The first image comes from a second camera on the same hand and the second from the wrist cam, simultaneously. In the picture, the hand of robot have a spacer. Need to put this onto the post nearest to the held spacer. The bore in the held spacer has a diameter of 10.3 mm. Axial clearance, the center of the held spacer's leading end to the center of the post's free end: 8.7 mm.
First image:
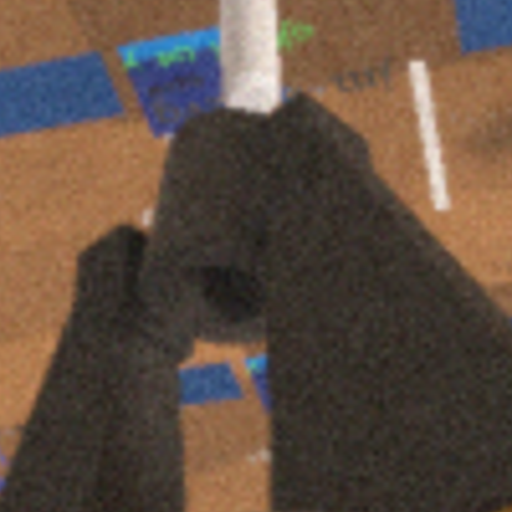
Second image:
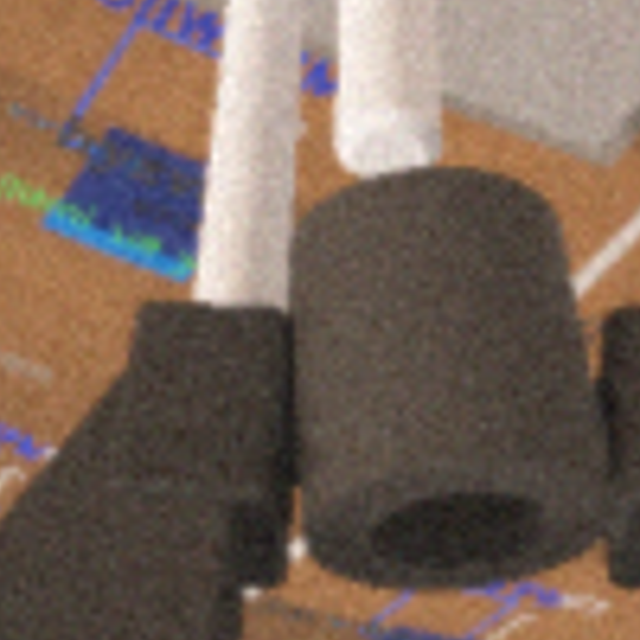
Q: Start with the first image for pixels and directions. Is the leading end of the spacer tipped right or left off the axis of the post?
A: right
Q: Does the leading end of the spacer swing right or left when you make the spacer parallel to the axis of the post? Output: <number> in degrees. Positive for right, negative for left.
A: -7
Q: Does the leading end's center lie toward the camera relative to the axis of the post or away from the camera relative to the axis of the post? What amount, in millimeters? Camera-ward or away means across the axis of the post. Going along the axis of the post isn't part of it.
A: away, 1.6 mm
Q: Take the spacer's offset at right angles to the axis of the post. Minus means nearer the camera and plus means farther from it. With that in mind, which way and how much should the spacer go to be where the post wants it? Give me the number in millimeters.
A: -1.6 mm
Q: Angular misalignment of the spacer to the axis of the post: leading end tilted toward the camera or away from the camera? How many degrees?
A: away, 1 degree
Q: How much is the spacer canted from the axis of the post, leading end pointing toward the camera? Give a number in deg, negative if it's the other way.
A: -1
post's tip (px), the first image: (250,100)
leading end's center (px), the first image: (239,160)
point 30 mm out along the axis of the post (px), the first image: (256,293)
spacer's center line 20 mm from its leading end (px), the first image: (220,289)
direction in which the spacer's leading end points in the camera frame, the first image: [0.12, -0.70, 0.70]
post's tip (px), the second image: (389,155)
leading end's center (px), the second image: (424,246)
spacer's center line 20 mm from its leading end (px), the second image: (460,517)
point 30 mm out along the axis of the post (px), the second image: (395,522)
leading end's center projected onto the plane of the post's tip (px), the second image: (421,153)
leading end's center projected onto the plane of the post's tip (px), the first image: (238,110)
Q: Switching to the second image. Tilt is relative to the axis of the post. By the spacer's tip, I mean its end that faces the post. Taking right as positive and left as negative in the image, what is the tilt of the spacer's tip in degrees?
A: -4°
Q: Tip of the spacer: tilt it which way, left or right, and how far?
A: 4° to the right
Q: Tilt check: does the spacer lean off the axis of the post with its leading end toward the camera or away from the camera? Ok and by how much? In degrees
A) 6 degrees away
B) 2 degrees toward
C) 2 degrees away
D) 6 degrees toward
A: D
